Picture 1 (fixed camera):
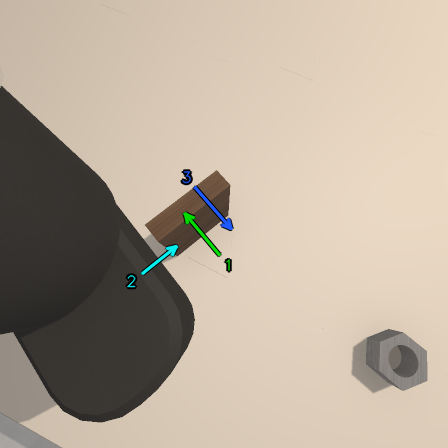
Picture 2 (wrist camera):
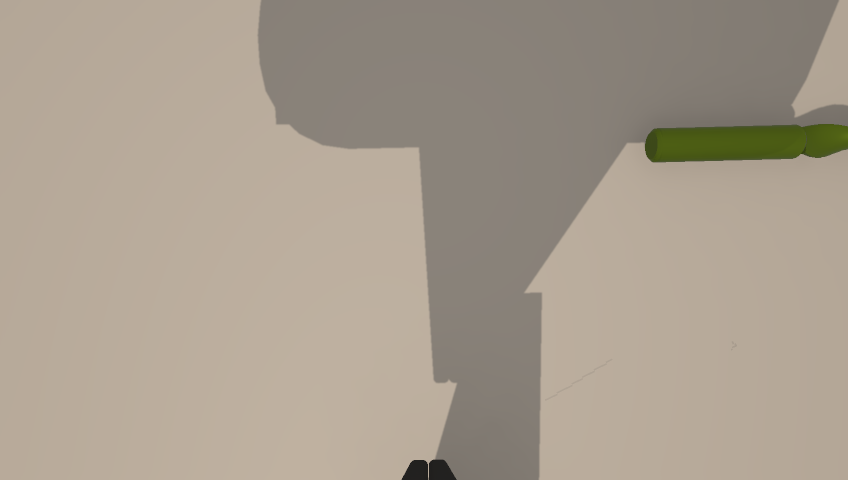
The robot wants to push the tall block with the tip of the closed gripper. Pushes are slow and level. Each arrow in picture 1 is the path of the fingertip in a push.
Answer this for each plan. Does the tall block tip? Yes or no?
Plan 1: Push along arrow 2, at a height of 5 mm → No
